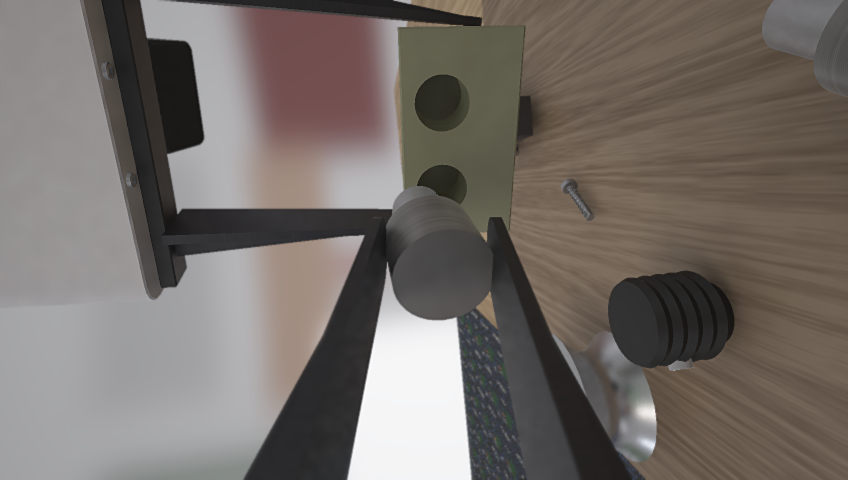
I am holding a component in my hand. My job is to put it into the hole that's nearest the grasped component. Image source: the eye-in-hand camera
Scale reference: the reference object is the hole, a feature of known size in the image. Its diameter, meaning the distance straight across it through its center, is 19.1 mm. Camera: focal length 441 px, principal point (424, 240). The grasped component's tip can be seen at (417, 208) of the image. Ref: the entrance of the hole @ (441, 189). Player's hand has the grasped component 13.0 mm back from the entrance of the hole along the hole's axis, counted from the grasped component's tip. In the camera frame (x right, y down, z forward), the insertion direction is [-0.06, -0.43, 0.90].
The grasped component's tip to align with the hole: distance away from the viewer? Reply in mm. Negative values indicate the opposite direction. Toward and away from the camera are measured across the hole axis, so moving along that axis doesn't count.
-1
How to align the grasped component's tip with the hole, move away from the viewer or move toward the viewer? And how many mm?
Toward, 1 mm
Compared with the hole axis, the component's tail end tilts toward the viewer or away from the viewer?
Away
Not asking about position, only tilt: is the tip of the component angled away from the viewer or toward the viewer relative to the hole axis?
Toward
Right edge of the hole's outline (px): (466, 184)
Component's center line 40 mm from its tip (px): (440, 267)
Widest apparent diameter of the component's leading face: 48 px
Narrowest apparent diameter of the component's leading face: 43 px
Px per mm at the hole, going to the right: 2.7
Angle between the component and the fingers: 12°
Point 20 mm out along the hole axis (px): (447, 209)
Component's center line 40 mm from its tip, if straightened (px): (423, 263)
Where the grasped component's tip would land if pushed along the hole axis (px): (415, 196)
